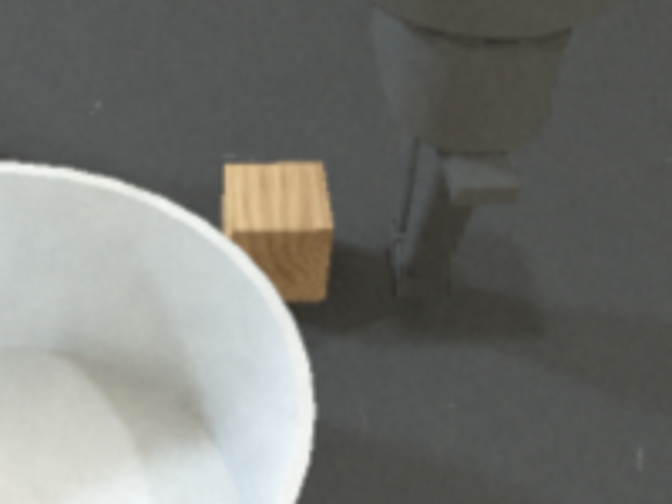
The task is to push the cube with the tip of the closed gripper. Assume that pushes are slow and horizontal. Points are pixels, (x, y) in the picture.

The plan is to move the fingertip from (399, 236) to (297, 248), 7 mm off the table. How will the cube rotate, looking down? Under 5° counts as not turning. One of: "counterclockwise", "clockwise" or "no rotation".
no rotation
